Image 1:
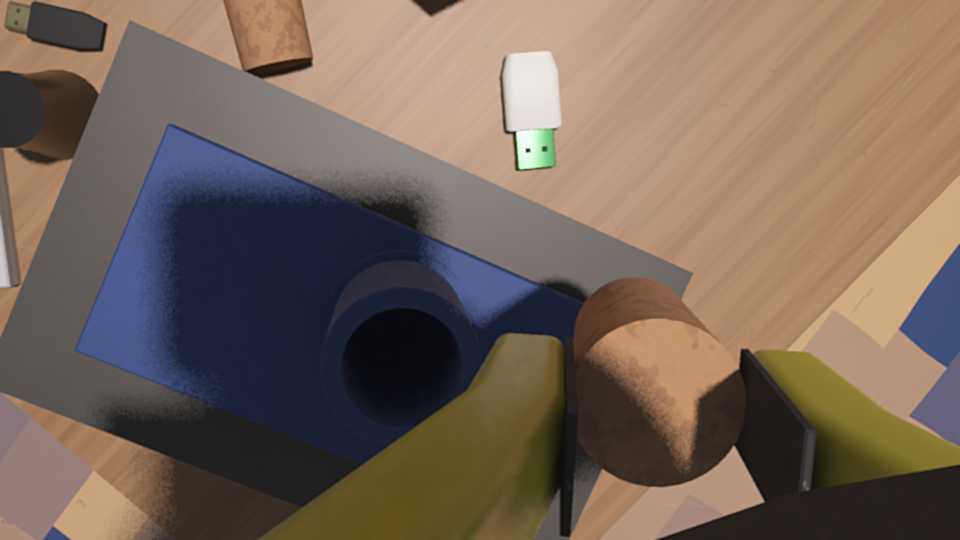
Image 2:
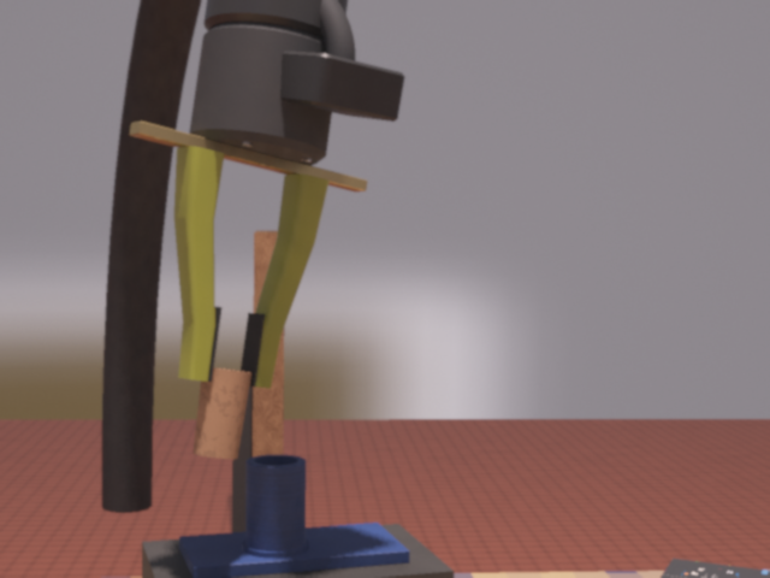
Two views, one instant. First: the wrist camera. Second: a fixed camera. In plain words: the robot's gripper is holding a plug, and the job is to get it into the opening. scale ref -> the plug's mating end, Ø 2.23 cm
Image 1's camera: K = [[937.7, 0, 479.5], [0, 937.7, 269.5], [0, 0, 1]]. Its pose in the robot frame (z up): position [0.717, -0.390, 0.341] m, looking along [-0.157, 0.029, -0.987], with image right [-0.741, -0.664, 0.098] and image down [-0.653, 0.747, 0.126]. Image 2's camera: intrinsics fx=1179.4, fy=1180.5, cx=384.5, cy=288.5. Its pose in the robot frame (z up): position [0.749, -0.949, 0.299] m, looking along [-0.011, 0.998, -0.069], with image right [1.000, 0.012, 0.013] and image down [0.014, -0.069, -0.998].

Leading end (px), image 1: (633, 335)
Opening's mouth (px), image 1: (402, 367)
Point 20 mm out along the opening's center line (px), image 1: (404, 395)
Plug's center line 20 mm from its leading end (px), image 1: (643, 363)
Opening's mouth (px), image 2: (276, 460)
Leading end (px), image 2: (215, 455)
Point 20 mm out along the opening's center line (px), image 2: (276, 421)
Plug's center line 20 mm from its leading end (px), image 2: (220, 414)
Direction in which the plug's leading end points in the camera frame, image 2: [-0.13, 0.99, -0.07]
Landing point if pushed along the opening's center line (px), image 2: (215, 474)
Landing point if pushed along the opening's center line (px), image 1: (621, 326)
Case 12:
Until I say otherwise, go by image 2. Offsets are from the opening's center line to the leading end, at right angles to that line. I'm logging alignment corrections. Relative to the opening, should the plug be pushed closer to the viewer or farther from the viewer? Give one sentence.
It should be pushed farther from the viewer.
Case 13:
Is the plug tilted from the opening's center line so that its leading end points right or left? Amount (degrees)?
Left, 7°
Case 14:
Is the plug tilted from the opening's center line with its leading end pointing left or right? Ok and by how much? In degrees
Left, 7°
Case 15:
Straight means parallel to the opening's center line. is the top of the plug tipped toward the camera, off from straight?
no
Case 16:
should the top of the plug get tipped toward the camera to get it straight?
yes
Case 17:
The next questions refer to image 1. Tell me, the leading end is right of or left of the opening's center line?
Right
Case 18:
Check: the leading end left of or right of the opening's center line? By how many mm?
Right, 41.1 mm
